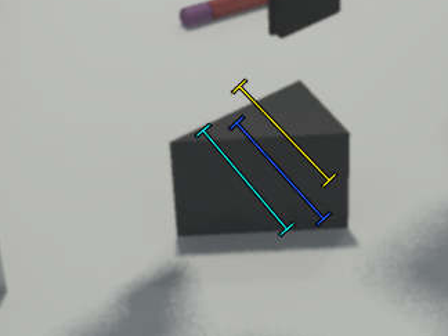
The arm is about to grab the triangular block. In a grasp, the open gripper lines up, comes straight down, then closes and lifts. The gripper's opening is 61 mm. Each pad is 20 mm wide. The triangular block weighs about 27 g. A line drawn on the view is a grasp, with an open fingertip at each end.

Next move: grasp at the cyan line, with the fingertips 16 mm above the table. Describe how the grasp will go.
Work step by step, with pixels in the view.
Open fingertips: [203, 130] and [286, 229]
Way in: clear.
The fingers overlap it by 18 mm from their tips.
Width at the pads: 22 mm
Once gripped, the pads press on it about 20° from head-on.
Weight: about 27 g
Center of mass: [274, 165], 10 mm horizontally from the middle of where it's gripped
The pads can hold that.
Answer: It's held firmly, and lifts cleanly.
